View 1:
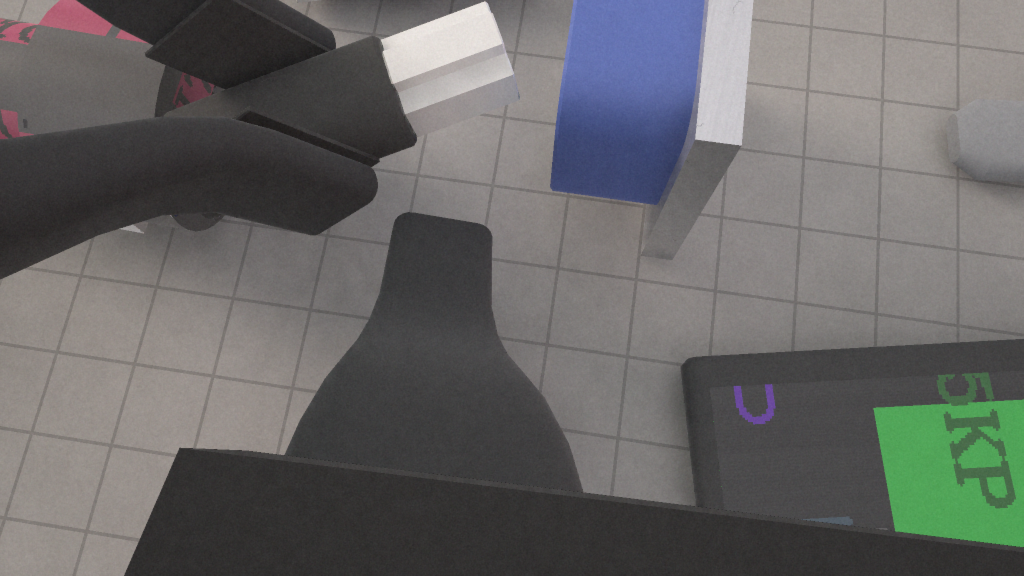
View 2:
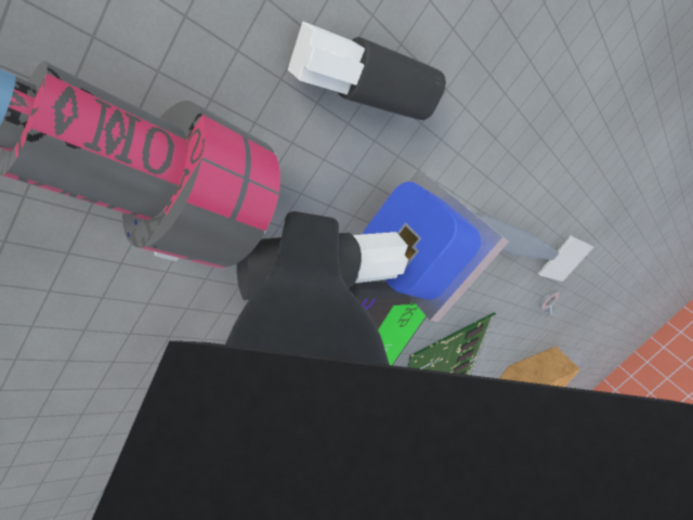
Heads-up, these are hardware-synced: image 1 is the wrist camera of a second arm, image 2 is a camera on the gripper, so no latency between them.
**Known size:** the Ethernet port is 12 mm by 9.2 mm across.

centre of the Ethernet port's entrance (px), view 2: (400, 247)

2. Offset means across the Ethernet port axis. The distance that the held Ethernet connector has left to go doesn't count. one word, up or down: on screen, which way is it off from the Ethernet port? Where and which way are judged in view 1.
up

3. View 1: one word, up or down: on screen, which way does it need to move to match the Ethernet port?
down

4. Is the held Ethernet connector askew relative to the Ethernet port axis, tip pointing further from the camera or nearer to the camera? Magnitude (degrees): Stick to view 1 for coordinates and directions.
further, 9°

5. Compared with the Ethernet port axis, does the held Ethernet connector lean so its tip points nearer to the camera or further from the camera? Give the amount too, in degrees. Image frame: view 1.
further, 9°
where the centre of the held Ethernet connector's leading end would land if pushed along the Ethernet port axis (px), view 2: (412, 260)
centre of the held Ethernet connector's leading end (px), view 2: (397, 254)
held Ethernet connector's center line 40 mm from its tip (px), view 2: (261, 268)
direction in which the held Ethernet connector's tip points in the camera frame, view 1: [0.94, -0.33, -0.04]
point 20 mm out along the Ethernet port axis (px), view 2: (359, 231)
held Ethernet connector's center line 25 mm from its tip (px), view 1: (327, 115)
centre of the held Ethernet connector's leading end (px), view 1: (504, 50)
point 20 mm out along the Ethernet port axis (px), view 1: (423, 66)

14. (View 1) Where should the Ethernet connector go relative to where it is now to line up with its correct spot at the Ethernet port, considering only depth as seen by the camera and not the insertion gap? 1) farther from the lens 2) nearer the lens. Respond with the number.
1

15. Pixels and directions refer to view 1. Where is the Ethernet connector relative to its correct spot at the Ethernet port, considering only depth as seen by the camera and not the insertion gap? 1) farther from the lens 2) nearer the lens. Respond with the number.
2
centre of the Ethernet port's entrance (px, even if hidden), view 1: (563, 84)
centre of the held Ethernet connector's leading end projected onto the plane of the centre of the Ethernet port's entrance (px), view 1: (566, 58)

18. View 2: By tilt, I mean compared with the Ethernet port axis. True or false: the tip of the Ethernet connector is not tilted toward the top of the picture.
False

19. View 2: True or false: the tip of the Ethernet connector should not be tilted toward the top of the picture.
True

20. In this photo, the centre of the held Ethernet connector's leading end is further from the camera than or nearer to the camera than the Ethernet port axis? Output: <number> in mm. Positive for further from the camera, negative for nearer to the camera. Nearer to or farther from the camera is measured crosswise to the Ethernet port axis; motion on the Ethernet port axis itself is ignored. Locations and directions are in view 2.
-6.2

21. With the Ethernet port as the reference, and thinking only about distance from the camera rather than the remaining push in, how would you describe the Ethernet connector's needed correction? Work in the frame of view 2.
Further from the camera
